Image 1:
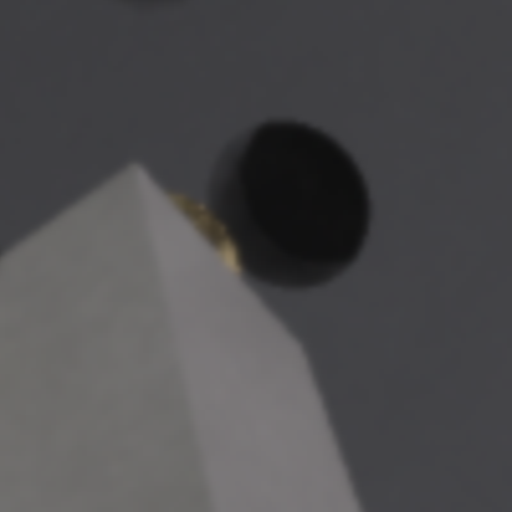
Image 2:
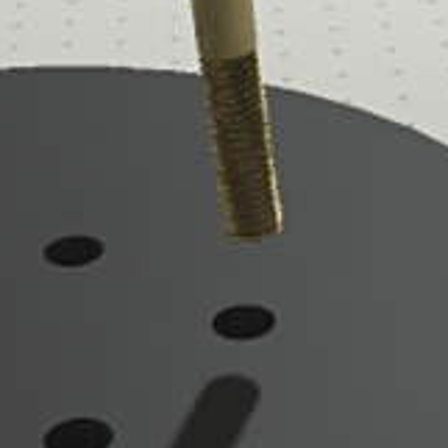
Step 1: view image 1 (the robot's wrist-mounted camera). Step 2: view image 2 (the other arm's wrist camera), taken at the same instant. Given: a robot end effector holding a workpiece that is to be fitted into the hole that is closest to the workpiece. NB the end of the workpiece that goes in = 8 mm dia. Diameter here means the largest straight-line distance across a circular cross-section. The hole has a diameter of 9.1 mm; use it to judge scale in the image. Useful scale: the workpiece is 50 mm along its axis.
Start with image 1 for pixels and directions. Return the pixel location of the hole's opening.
(288, 204)
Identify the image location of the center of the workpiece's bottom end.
(164, 267)
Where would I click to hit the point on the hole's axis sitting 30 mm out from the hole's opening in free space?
(118, 321)
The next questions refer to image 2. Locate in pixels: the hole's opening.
(243, 322)
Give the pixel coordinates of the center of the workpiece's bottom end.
(252, 228)
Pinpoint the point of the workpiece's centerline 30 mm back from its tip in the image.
(224, 22)
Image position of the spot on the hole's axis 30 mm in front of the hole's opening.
(231, 130)
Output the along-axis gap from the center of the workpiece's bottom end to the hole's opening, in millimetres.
16 mm
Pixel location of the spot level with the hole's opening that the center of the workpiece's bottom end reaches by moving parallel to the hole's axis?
(258, 325)
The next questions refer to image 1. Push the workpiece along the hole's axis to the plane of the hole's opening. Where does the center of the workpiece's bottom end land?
(248, 210)
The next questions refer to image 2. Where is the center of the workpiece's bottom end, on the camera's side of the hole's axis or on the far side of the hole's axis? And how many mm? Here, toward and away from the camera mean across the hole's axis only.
Camera's side, 1 mm
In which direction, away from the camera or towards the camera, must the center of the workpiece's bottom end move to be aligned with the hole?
Away
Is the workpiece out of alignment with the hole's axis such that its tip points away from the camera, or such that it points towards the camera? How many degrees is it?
Towards, 1 degree
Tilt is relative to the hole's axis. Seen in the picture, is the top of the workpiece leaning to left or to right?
left
